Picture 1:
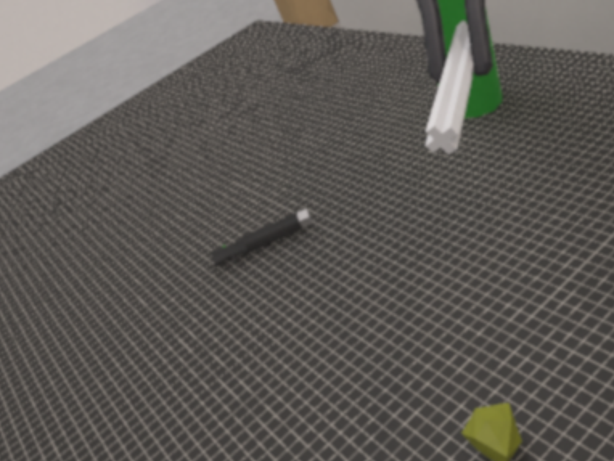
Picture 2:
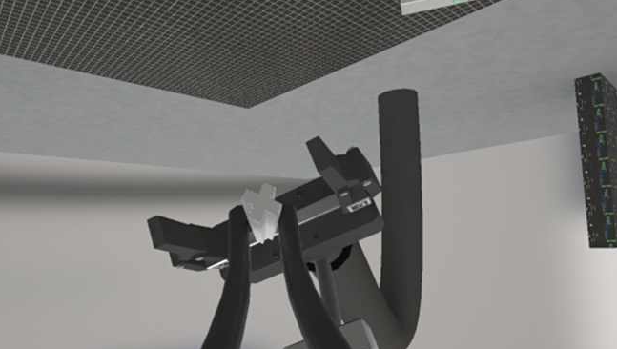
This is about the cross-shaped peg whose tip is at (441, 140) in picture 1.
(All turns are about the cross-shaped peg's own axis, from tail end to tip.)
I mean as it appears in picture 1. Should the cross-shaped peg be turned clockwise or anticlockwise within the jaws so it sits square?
Clockwise
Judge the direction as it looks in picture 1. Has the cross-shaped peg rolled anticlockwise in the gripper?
Yes
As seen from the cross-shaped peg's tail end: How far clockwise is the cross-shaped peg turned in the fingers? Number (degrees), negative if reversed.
29
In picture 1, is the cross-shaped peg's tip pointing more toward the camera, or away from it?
Toward
